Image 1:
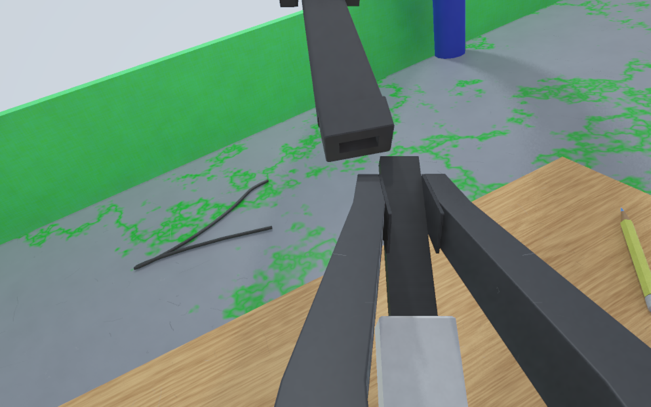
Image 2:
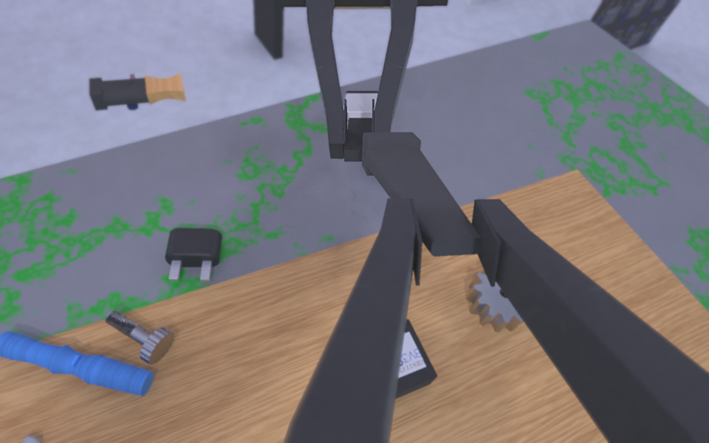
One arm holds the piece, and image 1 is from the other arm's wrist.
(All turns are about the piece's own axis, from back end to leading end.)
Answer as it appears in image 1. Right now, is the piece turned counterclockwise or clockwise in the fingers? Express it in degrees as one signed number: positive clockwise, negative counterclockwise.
-2.1
